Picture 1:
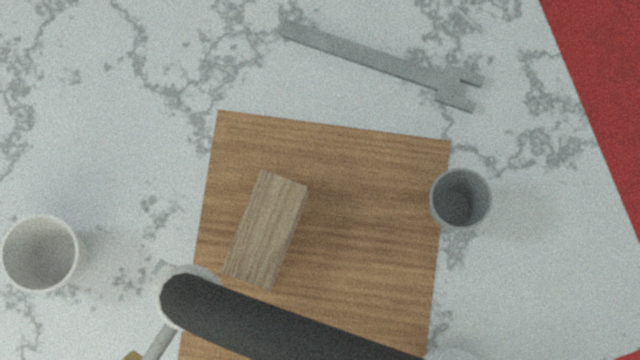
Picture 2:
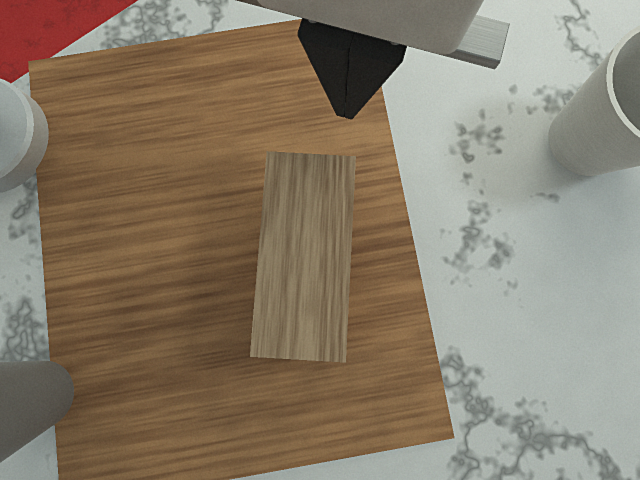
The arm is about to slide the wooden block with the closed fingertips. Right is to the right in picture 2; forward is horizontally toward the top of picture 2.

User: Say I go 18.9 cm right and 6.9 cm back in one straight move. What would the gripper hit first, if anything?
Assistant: Nothing
